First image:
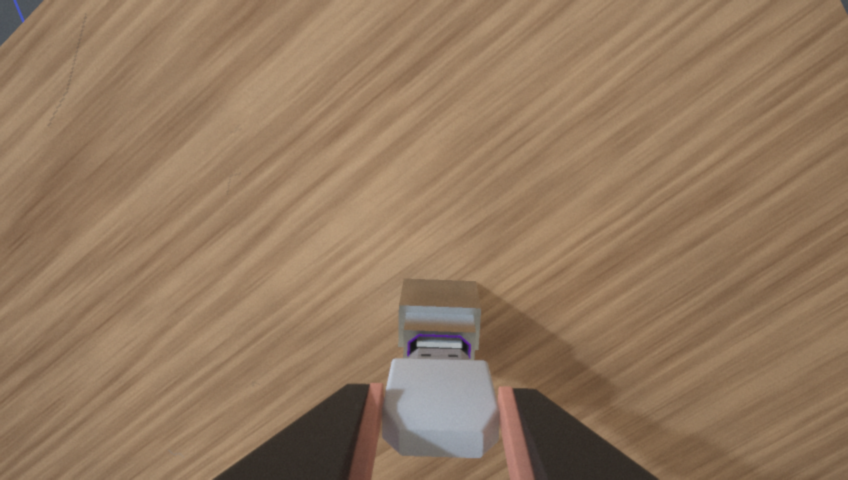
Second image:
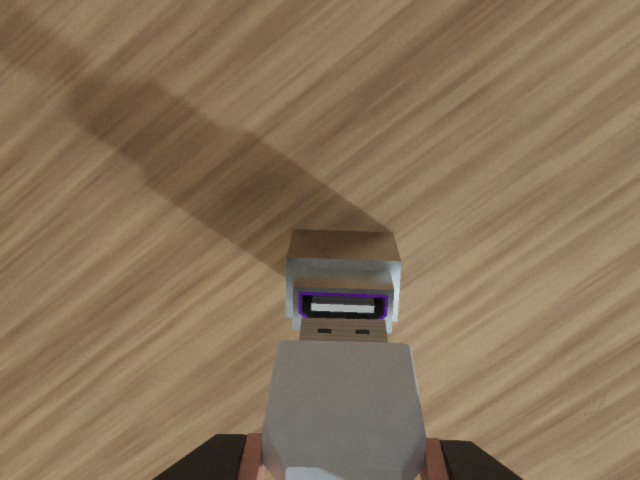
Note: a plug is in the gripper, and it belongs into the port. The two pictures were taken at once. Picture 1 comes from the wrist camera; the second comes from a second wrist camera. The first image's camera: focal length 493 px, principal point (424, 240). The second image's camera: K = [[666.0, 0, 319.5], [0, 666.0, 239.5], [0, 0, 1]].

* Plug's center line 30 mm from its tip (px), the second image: (343, 453)
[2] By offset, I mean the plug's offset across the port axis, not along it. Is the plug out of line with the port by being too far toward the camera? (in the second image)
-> No
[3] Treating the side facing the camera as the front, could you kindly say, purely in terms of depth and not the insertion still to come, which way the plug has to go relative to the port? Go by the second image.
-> Toward the front
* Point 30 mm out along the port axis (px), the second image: (344, 396)
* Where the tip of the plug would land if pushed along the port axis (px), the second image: (342, 314)
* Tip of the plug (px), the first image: (439, 357)
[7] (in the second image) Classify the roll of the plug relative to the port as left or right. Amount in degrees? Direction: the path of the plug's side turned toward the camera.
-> Left, 1°
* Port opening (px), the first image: (439, 346)
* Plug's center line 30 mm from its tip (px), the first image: (440, 426)
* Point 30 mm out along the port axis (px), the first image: (439, 424)
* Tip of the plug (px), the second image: (343, 329)
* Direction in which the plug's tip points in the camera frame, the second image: [0.03, -0.40, 0.91]
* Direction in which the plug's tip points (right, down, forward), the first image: [0.02, -0.17, 0.99]
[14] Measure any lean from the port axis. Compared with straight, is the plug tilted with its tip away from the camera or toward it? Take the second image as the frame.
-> It's tilted with its tip toward the camera.
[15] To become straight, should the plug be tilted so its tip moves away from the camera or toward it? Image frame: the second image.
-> It should be tilted so its tip moves away from the camera.
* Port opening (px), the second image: (342, 309)
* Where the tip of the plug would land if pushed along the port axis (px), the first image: (439, 343)
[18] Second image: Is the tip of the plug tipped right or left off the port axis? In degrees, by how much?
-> 0°
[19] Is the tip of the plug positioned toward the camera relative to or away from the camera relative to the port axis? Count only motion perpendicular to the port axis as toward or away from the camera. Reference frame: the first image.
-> Toward
